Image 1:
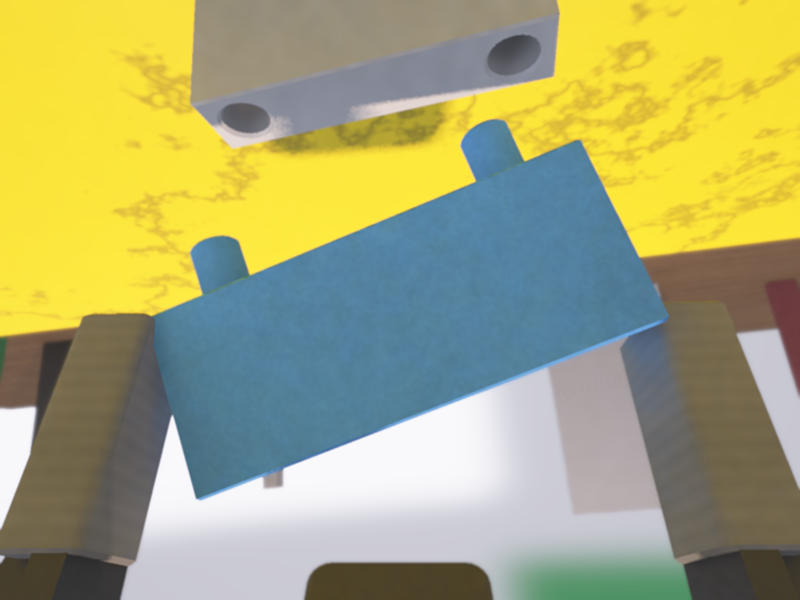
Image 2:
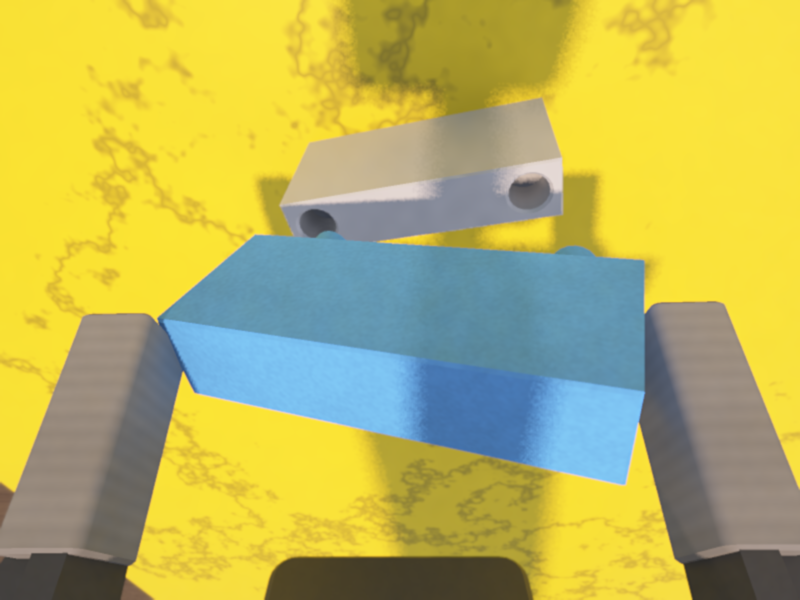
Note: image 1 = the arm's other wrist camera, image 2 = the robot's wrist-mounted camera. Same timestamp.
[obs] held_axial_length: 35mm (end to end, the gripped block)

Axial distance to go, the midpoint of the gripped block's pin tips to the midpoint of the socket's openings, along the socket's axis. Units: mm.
16 mm
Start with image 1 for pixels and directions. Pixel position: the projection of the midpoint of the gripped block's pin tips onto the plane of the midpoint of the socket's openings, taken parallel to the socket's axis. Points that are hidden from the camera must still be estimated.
(340, 100)
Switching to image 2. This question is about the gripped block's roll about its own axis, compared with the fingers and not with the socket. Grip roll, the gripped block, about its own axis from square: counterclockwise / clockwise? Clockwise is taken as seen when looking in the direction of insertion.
counterclockwise
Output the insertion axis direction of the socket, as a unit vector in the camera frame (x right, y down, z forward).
[0.08, -0.68, 0.73]
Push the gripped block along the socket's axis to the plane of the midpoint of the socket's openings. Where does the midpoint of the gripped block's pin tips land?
(445, 205)
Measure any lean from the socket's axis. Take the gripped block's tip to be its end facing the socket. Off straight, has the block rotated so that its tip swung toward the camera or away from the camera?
Away from the camera
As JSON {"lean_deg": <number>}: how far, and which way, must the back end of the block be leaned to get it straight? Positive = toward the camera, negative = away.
{"lean_deg": -4}
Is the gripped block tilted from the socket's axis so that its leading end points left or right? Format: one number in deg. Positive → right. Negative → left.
16
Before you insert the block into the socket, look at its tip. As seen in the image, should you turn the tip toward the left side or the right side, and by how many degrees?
The left side, 16 degrees
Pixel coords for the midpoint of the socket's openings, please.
(418, 210)
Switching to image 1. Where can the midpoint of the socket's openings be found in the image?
(373, 92)
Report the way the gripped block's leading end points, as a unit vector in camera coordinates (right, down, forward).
[-0.35, -0.91, 0.20]
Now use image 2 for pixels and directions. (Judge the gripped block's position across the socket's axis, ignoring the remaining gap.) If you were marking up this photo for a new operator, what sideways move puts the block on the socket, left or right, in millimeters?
Left, 5 mm
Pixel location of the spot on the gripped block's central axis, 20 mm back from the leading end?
(404, 324)
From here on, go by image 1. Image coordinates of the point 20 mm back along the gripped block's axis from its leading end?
(392, 313)
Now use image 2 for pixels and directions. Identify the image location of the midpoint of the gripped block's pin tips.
(443, 254)
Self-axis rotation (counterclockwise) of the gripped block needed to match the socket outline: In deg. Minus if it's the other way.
4
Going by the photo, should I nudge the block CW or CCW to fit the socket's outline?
Nudge it 4° CCW.
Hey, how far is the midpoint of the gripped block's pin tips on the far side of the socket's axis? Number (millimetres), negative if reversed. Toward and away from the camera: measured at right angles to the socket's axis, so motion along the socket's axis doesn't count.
-1
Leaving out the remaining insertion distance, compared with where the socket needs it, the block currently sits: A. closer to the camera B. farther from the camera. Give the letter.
A
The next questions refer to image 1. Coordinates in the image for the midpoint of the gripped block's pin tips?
(345, 189)
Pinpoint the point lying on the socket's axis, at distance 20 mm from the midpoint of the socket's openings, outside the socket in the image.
(382, 207)
